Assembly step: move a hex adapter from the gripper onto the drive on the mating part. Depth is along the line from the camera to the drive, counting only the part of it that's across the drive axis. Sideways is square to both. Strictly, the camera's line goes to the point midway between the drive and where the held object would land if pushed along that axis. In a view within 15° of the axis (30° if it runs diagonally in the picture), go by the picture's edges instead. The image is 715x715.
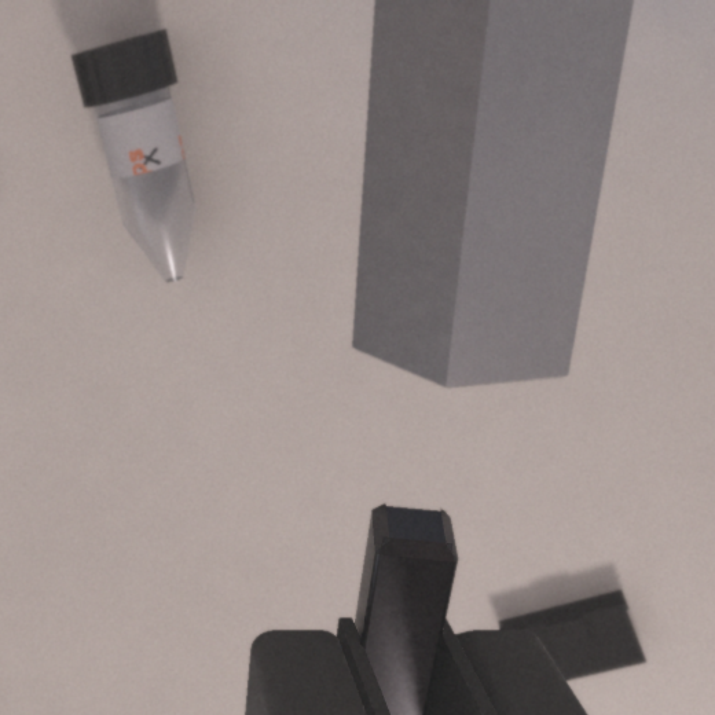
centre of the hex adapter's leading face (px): (464, 341)
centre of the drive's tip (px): (415, 523)
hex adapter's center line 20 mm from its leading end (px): (503, 13)
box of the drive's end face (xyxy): [380, 501, 453, 547]
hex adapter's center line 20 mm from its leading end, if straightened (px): (525, 15)
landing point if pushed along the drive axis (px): (418, 586)
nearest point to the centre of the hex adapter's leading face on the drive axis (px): (457, 291)

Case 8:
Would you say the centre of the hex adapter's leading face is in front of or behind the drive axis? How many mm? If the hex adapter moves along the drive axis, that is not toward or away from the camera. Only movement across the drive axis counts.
in front, 7.8 mm

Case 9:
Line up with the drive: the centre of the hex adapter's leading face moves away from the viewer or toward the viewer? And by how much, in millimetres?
away, 7.8 mm

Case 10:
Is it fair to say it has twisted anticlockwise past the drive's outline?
No

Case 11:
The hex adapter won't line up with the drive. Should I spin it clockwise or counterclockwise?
Spin it 15° counterclockwise.

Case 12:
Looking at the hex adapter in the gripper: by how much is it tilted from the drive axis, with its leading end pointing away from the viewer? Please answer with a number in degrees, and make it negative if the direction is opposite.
-1
